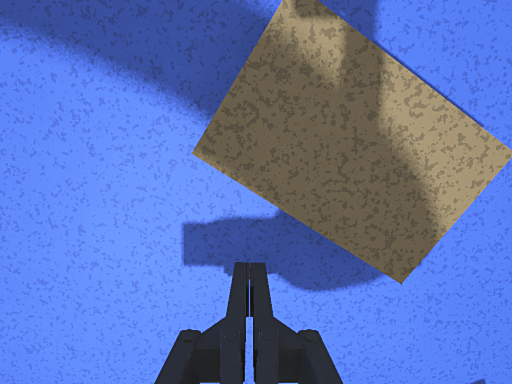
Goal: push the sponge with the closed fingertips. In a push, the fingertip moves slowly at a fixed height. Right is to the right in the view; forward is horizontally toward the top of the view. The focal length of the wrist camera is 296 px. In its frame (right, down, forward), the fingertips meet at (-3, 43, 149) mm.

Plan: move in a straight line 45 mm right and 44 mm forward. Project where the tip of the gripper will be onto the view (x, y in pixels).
(345, 193)

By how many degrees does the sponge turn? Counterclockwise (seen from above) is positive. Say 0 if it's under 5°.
19
